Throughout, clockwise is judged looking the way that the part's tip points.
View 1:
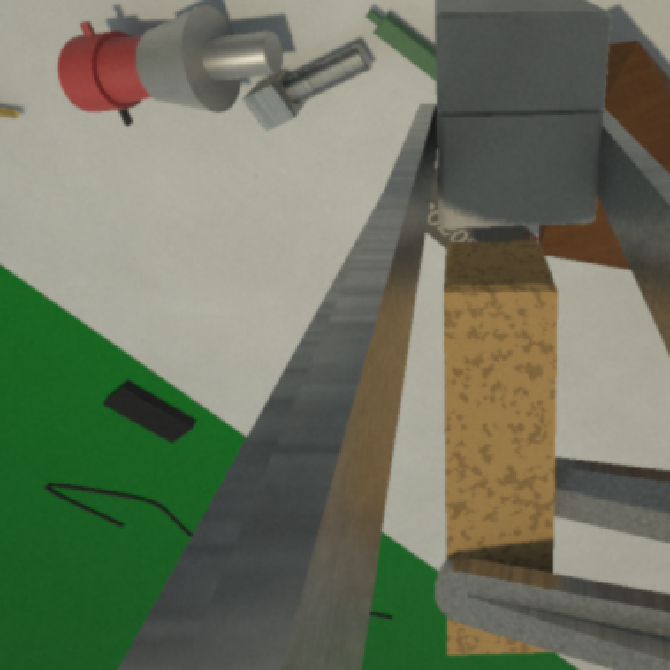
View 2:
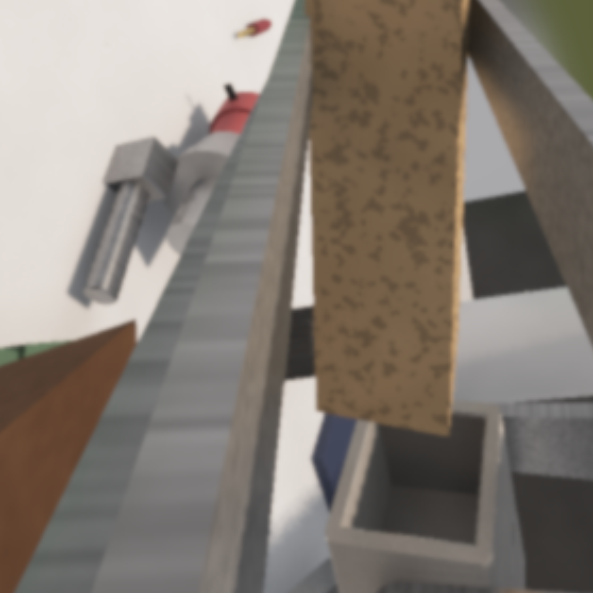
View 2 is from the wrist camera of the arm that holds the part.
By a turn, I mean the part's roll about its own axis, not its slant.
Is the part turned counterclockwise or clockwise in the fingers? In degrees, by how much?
Clockwise, 14°
